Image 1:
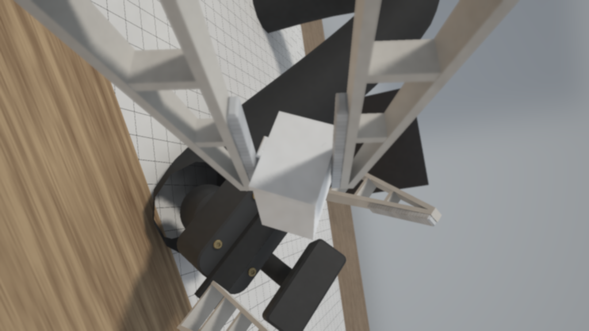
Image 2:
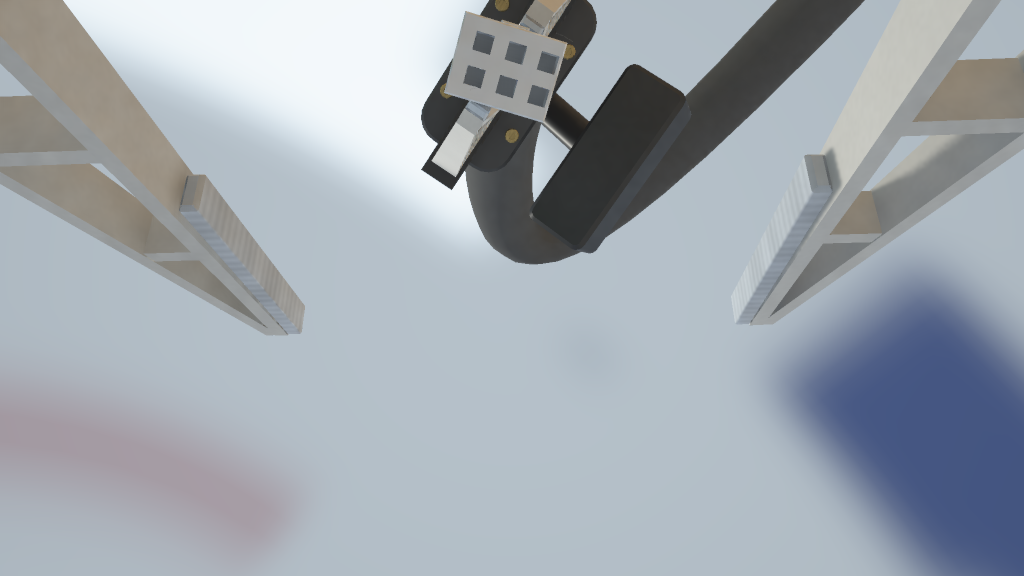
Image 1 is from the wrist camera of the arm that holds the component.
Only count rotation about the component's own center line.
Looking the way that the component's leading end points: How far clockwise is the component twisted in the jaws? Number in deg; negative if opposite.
18
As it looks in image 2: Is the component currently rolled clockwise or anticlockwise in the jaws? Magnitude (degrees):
Anticlockwise, 18°
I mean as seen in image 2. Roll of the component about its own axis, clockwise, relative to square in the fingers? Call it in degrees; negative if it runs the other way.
-18
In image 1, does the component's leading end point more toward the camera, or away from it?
Away
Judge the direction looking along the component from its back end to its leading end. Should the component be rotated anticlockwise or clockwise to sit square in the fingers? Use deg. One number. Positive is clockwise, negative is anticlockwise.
-18
